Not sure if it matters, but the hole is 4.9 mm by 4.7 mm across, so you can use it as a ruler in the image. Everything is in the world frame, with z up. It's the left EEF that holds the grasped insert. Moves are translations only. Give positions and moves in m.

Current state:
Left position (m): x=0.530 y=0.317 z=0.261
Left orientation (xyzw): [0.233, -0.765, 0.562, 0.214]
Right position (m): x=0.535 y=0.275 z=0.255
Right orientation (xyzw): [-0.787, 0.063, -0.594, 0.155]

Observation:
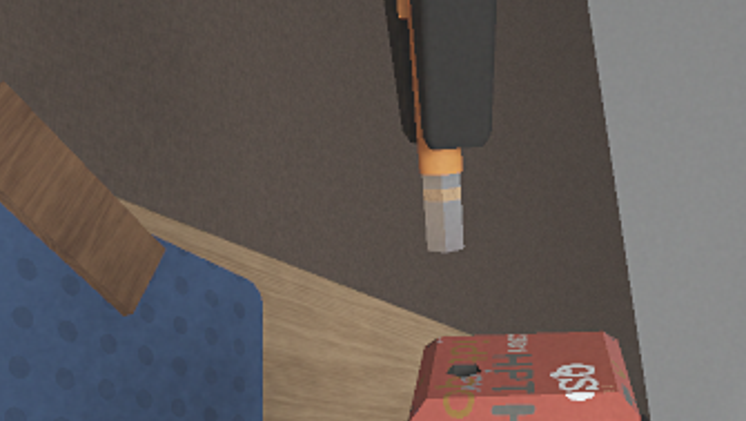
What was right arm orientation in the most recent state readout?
[-0.787, 0.063, -0.594, 0.155]
